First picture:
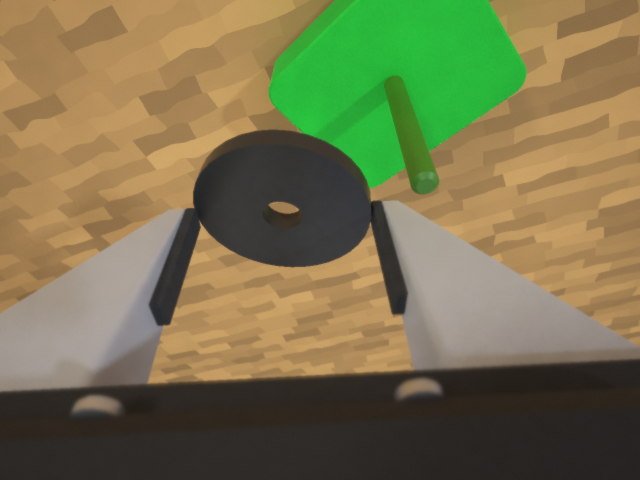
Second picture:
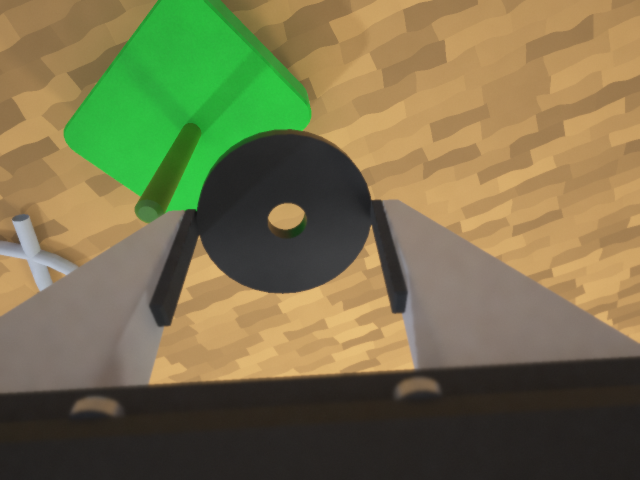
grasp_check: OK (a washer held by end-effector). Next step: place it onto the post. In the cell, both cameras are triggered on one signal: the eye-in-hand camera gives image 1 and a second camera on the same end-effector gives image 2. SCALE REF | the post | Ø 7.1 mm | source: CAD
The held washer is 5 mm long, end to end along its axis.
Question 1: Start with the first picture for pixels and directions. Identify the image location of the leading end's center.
[285, 200]

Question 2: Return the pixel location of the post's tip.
[425, 186]

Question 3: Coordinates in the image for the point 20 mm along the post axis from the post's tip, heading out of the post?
[443, 243]

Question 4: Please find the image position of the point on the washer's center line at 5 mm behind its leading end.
[282, 215]

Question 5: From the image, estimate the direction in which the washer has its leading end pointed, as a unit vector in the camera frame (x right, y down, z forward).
[0.06, -0.76, 0.65]

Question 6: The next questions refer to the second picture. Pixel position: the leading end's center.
[285, 212]

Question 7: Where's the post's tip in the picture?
[147, 214]

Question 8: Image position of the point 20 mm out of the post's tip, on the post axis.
[121, 263]

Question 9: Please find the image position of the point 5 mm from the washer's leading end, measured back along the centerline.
[287, 221]

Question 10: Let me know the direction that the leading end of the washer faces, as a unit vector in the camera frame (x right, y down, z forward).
[-0.15, -0.44, 0.89]

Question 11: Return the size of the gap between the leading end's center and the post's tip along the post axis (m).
0.005

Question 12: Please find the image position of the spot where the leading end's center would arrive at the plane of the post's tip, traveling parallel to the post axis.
[285, 203]

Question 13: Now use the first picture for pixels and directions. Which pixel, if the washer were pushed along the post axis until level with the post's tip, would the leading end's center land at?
[286, 188]

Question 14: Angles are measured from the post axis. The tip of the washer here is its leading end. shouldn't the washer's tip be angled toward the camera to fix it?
no

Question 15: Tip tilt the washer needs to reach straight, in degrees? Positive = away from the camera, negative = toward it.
+6°

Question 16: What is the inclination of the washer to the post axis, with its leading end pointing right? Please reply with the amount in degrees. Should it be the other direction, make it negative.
4

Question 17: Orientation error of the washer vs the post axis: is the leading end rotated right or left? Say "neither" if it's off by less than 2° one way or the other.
Right
